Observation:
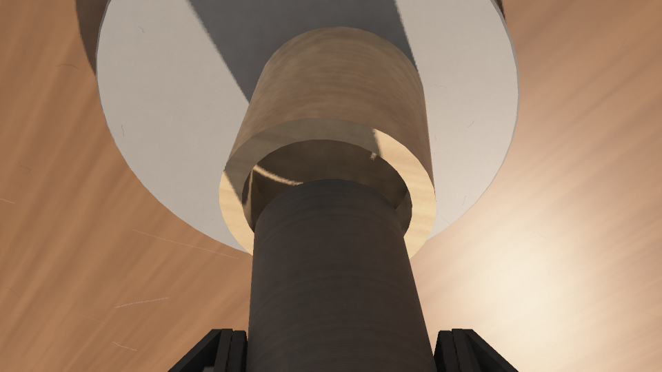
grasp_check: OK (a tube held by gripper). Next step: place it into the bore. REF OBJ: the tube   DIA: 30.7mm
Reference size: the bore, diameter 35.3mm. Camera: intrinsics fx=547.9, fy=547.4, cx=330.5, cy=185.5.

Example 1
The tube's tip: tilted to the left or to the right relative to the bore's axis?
left

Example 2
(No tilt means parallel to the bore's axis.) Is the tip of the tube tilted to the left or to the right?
The tip is tilted to the left.

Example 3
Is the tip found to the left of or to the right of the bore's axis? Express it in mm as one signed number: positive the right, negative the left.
+1.0

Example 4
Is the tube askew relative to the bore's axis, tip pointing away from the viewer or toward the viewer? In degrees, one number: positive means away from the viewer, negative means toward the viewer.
+1

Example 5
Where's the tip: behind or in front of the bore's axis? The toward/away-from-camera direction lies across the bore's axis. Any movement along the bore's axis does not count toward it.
behind

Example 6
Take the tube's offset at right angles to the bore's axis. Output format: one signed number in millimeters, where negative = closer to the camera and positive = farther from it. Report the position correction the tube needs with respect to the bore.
-5.2

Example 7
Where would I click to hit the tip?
(327, 237)

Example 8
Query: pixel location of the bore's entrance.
(326, 210)

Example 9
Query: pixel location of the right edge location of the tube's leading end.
(399, 238)

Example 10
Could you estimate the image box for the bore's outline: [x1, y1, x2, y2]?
[241, 140, 411, 268]

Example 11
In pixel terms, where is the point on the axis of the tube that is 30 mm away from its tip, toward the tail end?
(339, 360)

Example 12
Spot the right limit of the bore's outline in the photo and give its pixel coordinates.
(410, 221)

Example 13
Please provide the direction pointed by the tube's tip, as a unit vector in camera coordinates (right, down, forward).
[-0.07, -0.61, 0.79]

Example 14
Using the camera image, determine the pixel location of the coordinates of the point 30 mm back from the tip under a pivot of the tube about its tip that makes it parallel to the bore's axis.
(312, 361)

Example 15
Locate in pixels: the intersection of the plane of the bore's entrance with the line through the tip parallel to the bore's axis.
(328, 229)

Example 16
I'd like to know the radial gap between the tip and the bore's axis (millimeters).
5.3 mm
